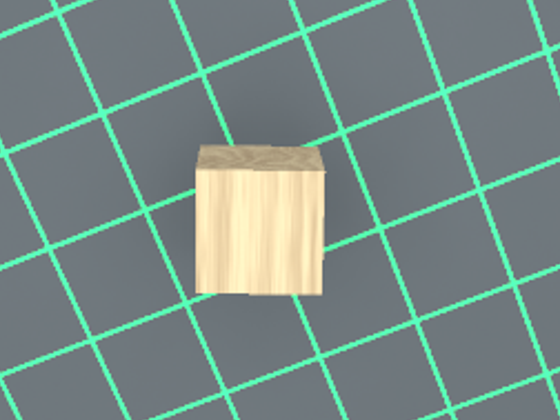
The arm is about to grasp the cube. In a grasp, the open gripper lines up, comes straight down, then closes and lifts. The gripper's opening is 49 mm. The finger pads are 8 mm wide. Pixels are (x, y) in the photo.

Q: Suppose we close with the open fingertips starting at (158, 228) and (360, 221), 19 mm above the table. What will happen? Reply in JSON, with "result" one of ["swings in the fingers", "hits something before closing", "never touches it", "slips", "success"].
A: {"result": "success"}
